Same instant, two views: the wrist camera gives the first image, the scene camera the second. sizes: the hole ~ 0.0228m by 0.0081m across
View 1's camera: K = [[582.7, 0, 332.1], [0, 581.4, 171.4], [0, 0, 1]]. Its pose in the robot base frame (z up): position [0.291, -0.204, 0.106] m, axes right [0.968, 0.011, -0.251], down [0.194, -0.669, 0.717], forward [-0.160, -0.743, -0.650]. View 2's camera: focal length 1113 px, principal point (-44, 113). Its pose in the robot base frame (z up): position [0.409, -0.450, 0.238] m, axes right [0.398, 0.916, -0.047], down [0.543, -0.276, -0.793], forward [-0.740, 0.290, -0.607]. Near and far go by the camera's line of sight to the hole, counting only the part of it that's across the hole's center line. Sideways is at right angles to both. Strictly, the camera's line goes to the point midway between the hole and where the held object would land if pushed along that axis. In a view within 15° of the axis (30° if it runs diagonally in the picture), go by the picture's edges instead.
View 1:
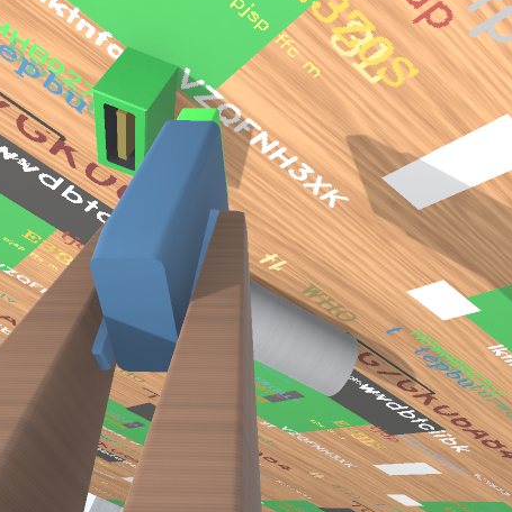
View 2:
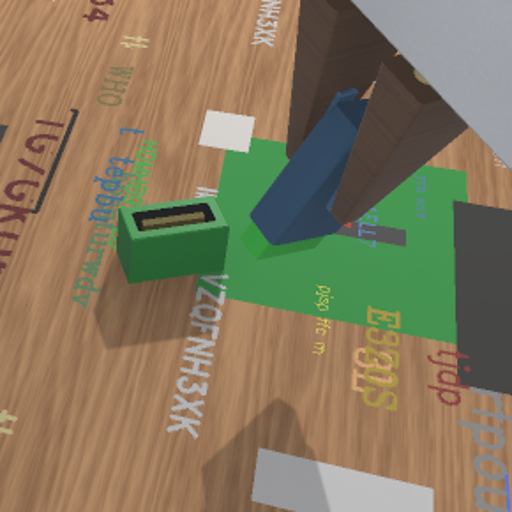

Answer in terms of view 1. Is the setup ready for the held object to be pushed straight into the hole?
No. Swing the held object's back end 21° away from the viewer, pivoting on its tip. Roll it 18° clockwise, as seen from its back end. Move the held object 18.4 mm to the left and 26.4 mm away from the viewer. Then slide it straight in.
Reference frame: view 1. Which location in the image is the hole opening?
(120, 139)
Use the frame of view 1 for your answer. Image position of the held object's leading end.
(206, 154)
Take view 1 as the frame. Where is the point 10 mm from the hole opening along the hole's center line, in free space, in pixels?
(100, 167)
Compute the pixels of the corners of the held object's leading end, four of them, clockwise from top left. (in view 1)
(181, 107), (219, 108), (228, 198), (194, 197)
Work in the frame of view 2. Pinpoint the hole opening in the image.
(173, 216)
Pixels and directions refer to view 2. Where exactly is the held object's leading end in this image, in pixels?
(277, 243)
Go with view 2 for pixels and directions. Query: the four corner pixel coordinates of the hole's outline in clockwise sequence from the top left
(130, 212), (207, 202), (216, 220), (138, 231)
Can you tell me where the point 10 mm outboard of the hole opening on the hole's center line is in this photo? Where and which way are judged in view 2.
(176, 190)
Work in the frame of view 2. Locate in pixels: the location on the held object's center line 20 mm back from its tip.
(316, 193)
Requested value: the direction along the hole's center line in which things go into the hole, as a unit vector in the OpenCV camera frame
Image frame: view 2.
[0.05, 0.79, 0.61]
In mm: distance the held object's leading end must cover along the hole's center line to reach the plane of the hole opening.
10.1 mm
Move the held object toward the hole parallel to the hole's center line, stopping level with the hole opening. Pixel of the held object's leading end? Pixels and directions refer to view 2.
(272, 270)
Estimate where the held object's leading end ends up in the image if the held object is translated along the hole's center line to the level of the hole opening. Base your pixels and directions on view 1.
(223, 124)
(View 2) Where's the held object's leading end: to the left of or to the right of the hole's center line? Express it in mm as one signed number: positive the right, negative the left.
28.5
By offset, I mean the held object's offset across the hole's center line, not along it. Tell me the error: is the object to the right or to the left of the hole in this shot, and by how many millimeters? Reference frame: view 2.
To the right, 28.5 millimeters
